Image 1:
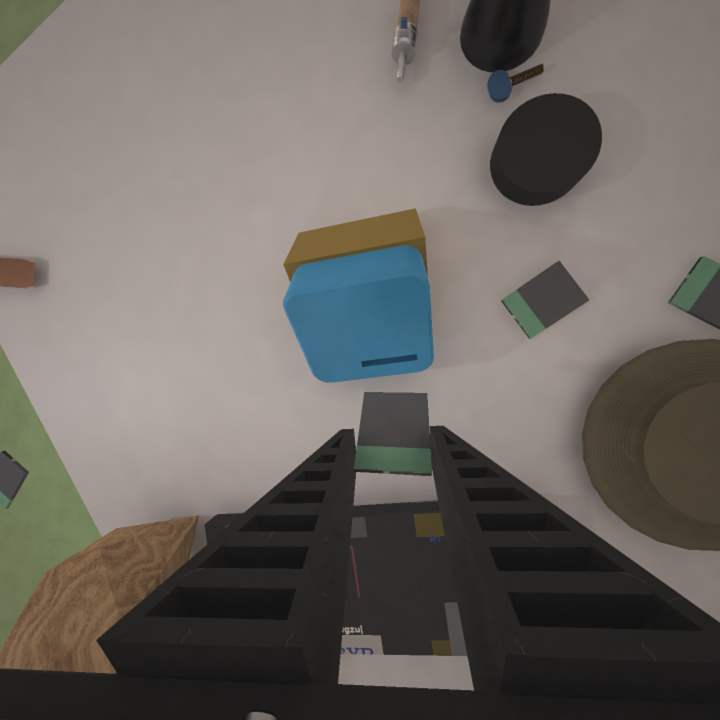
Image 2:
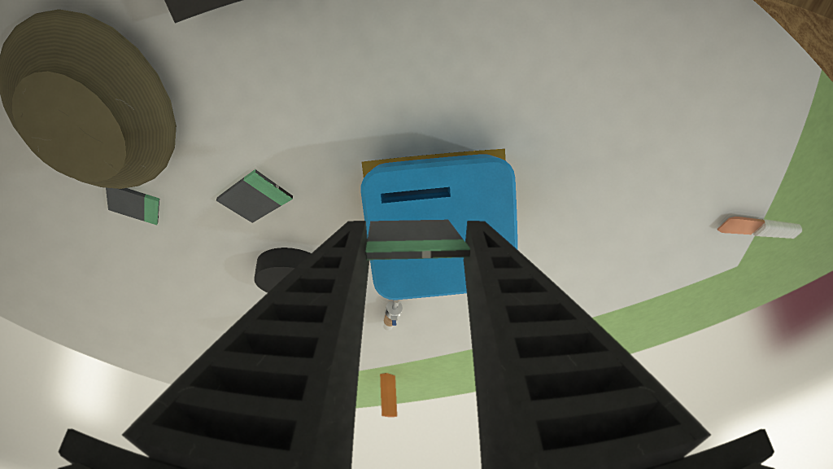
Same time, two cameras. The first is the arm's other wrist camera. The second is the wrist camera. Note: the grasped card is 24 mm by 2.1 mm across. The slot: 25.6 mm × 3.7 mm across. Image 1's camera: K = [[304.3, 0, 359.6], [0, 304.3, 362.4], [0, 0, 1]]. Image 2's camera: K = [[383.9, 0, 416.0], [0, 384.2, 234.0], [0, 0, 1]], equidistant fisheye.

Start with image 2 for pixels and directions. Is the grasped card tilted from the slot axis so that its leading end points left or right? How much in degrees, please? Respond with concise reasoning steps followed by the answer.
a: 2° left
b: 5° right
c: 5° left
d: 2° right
Leading end at (409, 223)
30 mm back along its center line: (417, 252)
If it were straight, that would be at (407, 253)
The difference has a component of 10.8 px right
At about 4.31 px/mm, that's 10.8 / 4.31 = 2.5 mm
Its rear end leans asin(2.5 / 30) = 5° that way, so its leading end points left
Final answer: c
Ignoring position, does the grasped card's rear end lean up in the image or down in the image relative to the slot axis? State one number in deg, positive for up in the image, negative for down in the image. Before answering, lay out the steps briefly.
Leading end at (409, 223)
30 mm back along its center line: (417, 252)
If it were straight, that would be at (407, 253)
The difference has a component of 1.5 px up in the image
At about 4.1 px/mm, that's 1.5 / 4.1 = 0.4 mm
Its rear end leans asin(0.4 / 30) = 1° that way, so its leading end points down in the image
Final answer: 1
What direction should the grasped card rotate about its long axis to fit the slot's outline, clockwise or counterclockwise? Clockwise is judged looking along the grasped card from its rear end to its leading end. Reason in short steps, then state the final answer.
Across its leading end, its midline runs from (370, 224) to (448, 222)
Matched to the slot, that would run from (370, 227) to (447, 219)
So it's rolled about 6° clockwise
Final answer: counterclockwise
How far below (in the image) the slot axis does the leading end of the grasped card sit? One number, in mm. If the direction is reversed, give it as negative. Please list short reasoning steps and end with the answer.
Leading end at (409, 223), slot at (415, 195)
Gap along the axis ≈ 24.3 mm
Pushed straight in, it lands at (410, 208)
Its miss has a component of 12.9 px down in the image
Scale that way ≈ 2.68 px/mm
Offset = 12.9 / 2.68 = 4.8 mm
Final answer: 4.8
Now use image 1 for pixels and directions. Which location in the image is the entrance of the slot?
(388, 360)
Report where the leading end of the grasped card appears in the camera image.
(395, 393)
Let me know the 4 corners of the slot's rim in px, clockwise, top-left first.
(360, 361), (416, 354), (417, 360), (362, 367)
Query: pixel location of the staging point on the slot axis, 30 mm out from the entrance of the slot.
(391, 413)
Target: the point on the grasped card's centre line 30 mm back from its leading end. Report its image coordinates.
(392, 466)
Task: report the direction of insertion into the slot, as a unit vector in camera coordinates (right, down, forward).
[0.03, -0.68, 0.73]
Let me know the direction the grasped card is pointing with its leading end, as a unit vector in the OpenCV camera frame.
[0.11, -0.69, 0.71]
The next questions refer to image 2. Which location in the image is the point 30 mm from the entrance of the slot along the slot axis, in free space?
(415, 211)
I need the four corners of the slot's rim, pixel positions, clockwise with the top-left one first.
(380, 193), (449, 186), (450, 196), (381, 203)
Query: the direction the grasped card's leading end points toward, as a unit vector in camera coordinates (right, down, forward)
[-0.08, -0.25, 0.96]
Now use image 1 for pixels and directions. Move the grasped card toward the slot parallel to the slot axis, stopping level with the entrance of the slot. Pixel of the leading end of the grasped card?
(392, 352)
